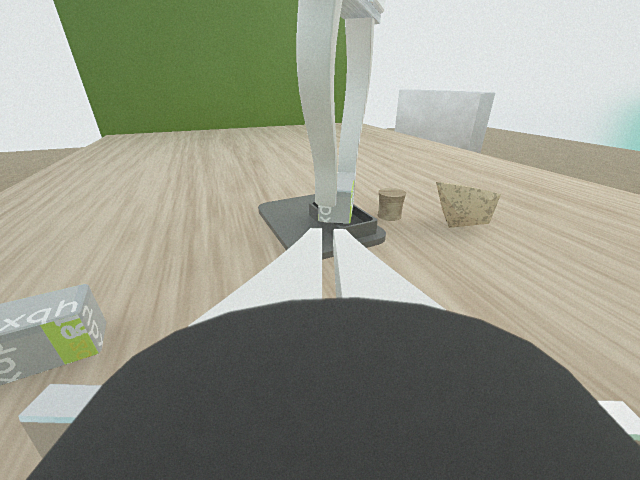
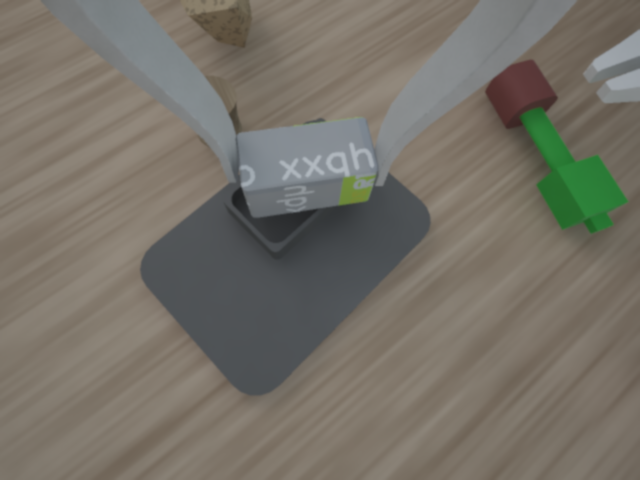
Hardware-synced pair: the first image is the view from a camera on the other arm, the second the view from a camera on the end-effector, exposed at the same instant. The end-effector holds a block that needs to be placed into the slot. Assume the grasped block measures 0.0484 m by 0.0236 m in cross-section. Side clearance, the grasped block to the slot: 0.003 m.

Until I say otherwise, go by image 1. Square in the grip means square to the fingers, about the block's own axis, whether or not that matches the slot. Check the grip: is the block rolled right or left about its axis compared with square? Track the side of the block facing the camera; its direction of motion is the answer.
Right

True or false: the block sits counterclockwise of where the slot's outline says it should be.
False.

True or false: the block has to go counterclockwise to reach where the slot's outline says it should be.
True.

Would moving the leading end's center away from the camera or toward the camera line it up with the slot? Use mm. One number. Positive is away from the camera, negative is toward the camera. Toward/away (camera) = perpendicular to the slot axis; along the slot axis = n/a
2.4

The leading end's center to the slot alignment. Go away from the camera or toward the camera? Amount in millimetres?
Away, 2.4 mm

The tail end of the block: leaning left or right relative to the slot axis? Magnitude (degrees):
Right, 1 degree

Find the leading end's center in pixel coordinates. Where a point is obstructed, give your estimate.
[337, 210]

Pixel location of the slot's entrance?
[340, 210]

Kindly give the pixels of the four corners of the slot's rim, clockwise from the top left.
[310, 202], [340, 197], [375, 219], [341, 227]

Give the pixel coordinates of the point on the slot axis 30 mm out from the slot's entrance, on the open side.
[341, 173]

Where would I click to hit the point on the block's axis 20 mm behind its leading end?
[338, 186]

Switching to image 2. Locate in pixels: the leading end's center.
[306, 184]

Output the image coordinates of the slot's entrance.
[299, 180]

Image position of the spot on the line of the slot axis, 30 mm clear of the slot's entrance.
[298, 140]

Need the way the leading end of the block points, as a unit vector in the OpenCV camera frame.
[-0.03, 0.34, 0.94]

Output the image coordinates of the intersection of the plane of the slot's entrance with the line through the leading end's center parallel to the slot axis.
[306, 185]

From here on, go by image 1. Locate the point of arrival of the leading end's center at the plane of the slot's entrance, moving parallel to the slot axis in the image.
[337, 211]
